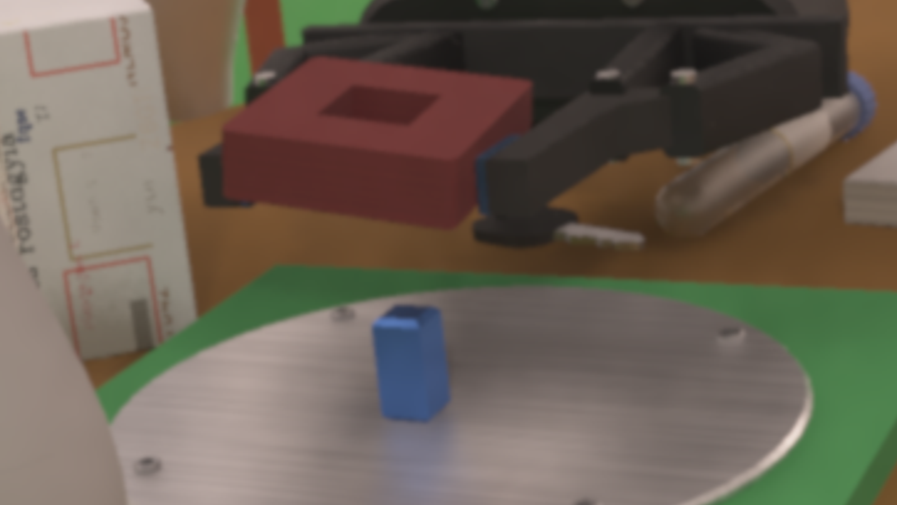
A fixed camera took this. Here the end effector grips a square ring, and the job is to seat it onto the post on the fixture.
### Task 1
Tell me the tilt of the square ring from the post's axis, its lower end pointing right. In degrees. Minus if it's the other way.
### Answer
-6.0
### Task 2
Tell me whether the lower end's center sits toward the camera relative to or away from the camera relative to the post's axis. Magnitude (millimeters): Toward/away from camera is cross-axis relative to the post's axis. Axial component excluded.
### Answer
Away, 24.4 mm
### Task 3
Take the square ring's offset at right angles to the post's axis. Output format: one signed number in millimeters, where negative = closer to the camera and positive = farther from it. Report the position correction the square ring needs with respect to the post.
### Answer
-24.4
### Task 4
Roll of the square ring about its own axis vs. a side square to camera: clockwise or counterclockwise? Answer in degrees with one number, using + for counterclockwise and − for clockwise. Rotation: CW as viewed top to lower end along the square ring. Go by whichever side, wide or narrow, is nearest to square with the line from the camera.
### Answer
-21.2
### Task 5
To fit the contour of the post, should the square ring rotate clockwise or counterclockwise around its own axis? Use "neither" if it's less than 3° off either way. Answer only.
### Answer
Clockwise
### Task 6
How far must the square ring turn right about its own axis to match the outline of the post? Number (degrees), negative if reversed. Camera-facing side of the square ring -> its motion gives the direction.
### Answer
-3.9
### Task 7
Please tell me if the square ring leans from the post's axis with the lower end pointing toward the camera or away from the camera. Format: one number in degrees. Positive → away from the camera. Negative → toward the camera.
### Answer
5.6
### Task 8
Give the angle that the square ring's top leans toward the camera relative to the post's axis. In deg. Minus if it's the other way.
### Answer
5.6
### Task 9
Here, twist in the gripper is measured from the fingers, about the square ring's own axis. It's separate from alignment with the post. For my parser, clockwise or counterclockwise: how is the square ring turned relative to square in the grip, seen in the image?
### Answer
counterclockwise
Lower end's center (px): (380, 172)
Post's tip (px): (405, 311)
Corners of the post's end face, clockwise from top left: (378, 317), (395, 304), (432, 305), (415, 319)
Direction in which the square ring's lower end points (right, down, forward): [0.03, 0.91, 0.40]
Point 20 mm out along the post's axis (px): (393, 204)
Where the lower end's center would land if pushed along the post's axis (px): (391, 270)
